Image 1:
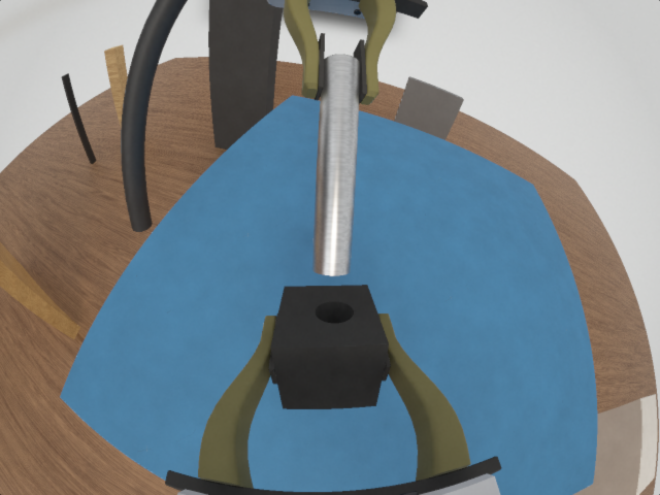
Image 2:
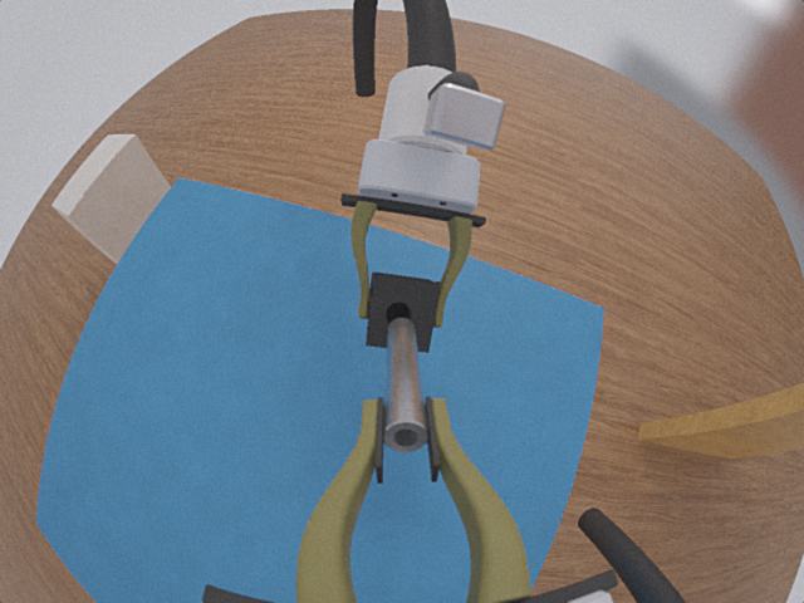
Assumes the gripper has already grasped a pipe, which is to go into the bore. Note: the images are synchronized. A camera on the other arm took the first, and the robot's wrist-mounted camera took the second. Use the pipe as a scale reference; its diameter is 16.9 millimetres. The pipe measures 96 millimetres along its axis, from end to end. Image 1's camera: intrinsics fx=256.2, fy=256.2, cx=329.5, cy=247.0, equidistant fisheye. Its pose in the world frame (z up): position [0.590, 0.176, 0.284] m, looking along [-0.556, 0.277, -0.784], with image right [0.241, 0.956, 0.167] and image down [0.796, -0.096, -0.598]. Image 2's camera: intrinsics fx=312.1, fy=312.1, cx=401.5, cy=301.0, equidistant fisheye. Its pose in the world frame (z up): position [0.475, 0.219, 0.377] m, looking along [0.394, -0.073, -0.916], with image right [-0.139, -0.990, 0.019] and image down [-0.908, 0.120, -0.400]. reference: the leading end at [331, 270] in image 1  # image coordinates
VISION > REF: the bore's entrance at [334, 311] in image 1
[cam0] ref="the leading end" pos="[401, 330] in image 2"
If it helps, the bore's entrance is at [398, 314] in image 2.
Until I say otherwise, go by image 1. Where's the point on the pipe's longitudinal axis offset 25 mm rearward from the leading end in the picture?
[334, 213]
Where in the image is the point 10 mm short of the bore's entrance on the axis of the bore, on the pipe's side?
[334, 292]
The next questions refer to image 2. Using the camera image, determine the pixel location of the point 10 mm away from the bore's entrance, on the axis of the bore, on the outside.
[399, 317]
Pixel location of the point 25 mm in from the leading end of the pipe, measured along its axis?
[402, 348]
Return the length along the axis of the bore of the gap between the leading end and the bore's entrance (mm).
18.0
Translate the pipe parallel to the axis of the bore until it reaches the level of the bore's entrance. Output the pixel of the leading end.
[399, 323]
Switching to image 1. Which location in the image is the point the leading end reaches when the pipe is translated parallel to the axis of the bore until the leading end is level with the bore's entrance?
[331, 304]
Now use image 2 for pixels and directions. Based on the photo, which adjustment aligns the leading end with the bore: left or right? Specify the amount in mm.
0.3 mm left
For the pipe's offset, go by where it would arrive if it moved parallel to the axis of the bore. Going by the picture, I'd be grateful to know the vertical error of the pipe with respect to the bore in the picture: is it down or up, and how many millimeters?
Down, 6.2 mm
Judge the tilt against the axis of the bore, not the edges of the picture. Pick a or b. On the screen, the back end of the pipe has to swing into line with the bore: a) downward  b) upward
b
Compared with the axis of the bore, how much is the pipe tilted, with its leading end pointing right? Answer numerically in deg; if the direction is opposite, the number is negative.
+4
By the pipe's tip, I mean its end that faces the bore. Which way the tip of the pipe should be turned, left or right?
It should be turned to the left.
